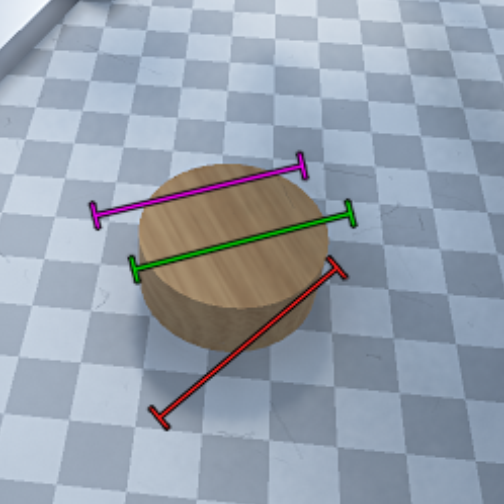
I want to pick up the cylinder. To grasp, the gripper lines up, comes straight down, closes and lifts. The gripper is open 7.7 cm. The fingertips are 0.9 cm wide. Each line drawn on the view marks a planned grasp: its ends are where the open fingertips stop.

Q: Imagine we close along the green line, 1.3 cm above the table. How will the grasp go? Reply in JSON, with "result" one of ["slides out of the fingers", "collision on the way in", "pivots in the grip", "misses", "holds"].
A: {"result": "holds"}
